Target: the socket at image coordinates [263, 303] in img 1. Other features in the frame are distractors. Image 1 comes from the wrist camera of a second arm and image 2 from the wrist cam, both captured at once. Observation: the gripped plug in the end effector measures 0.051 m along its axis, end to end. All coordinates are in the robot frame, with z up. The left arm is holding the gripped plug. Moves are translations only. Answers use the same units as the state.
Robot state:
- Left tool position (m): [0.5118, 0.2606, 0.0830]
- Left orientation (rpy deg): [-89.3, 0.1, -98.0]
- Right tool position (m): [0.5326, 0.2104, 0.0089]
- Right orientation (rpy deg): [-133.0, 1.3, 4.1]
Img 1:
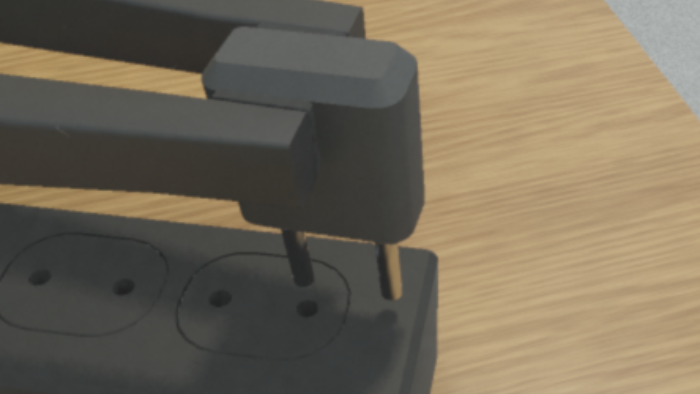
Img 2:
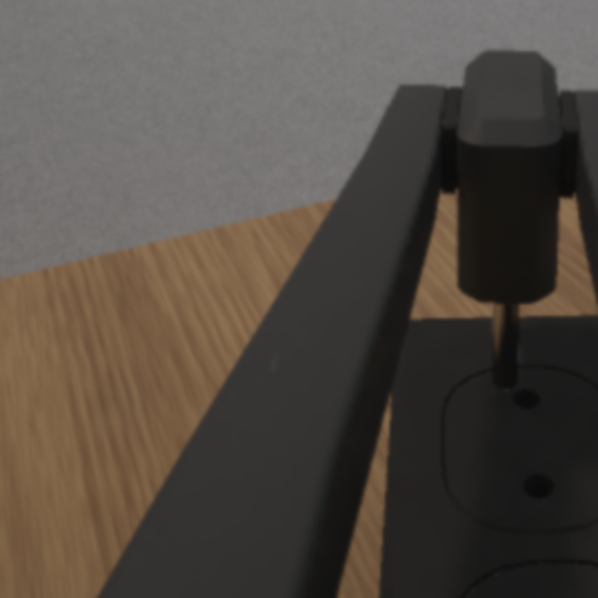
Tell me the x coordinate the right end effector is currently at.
0.5326
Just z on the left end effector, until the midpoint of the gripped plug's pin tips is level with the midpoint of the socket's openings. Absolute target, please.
[0.5118, 0.2606, 0.0786]
